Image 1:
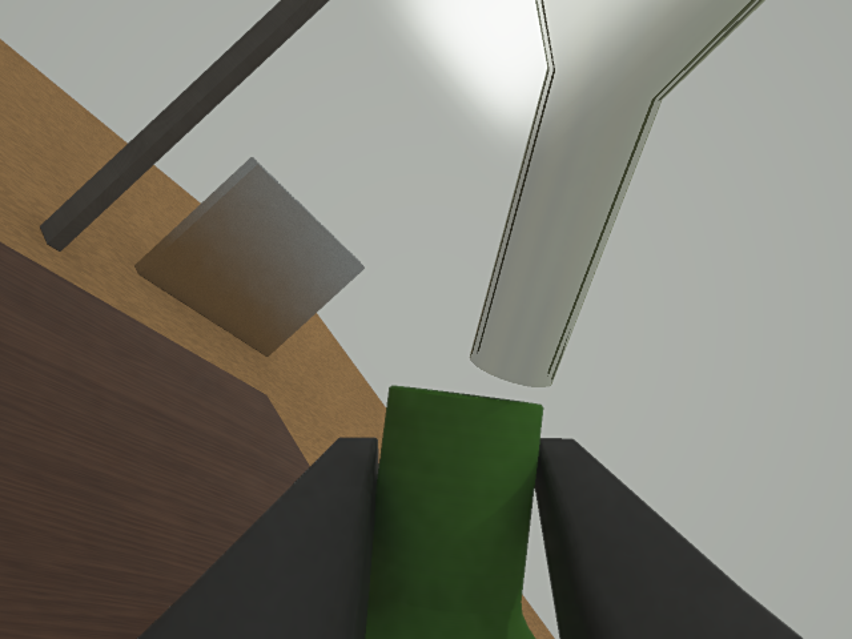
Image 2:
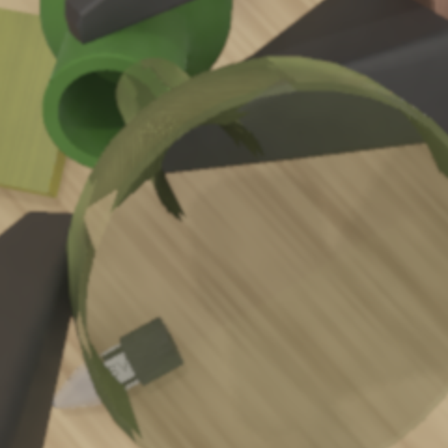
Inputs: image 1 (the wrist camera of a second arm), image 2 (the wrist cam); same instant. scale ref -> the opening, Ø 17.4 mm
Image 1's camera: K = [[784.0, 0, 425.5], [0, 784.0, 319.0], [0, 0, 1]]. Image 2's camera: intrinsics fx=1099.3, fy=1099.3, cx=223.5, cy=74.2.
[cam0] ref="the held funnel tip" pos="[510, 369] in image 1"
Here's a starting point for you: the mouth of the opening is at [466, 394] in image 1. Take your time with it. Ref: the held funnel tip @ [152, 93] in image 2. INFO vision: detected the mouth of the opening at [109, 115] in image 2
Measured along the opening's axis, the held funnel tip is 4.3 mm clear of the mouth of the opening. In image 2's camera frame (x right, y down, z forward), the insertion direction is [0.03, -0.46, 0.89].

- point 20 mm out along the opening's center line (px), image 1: [482, 261]
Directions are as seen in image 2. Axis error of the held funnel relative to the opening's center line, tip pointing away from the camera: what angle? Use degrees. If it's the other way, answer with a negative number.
16
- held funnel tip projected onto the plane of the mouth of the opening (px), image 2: [155, 80]
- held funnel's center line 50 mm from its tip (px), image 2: [233, 204]
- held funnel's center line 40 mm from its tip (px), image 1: [607, 73]
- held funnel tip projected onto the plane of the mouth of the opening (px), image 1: [507, 400]
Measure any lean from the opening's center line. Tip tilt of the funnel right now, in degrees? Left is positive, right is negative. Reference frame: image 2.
+13°
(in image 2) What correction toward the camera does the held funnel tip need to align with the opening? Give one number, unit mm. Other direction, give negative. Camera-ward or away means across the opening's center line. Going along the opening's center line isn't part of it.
-8.4
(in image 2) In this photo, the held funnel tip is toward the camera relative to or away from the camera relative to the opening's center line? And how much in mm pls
toward, 8.4 mm
